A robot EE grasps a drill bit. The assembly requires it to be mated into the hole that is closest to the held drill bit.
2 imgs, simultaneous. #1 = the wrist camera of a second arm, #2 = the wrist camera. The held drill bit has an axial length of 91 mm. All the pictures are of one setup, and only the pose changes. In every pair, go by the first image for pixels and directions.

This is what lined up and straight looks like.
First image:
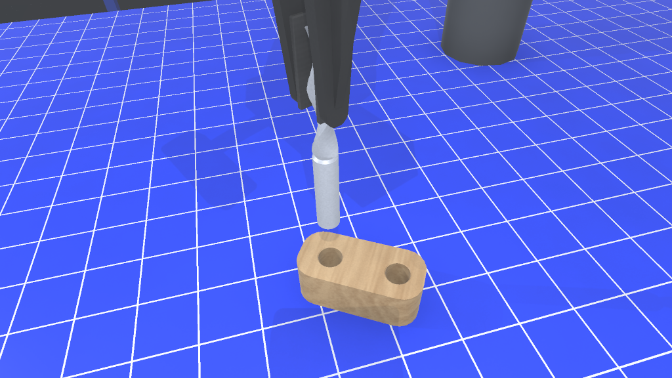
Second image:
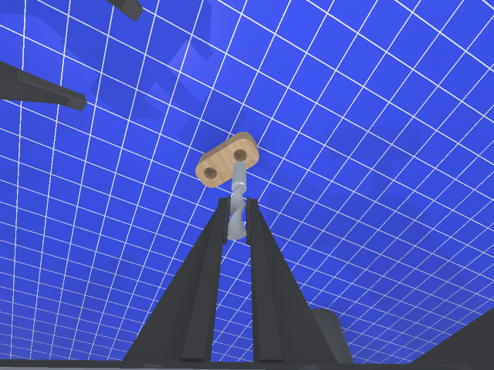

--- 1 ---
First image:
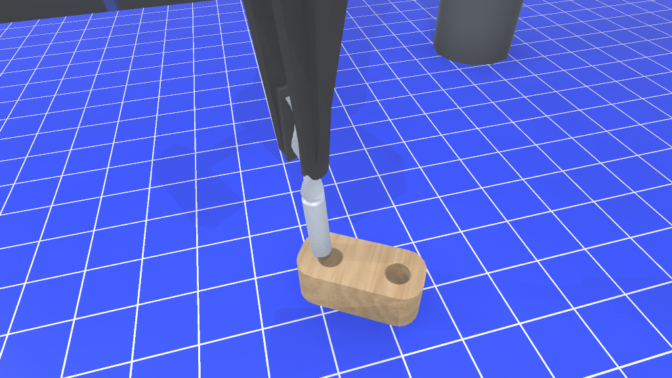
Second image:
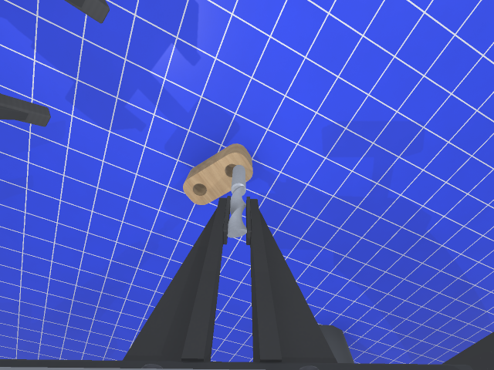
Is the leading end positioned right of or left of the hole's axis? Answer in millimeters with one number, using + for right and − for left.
-4.3
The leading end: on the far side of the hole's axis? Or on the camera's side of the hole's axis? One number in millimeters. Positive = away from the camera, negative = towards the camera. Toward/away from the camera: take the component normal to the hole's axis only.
+4.2
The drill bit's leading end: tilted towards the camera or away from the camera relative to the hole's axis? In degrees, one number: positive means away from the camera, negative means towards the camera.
+1
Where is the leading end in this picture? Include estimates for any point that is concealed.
(321, 250)
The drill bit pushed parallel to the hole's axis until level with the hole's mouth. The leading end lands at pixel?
(321, 250)

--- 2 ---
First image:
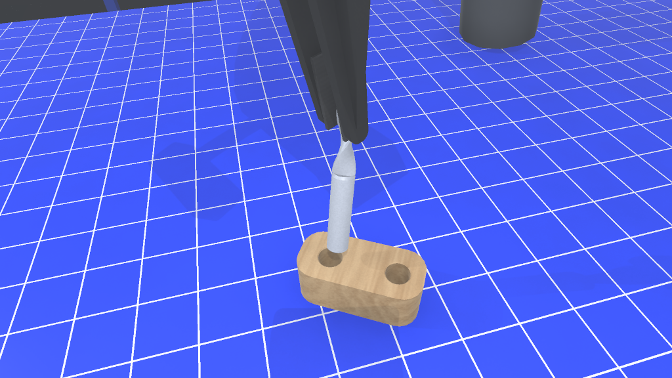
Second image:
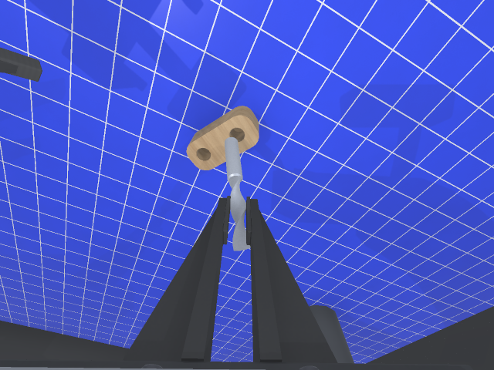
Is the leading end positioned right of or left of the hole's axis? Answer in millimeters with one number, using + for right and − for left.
+3.6
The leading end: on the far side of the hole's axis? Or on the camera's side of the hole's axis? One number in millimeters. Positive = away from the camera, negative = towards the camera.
-2.3
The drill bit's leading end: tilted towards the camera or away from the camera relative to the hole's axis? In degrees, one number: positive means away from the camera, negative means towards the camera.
-16
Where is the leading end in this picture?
(337, 248)
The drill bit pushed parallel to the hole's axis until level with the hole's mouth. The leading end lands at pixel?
(337, 259)
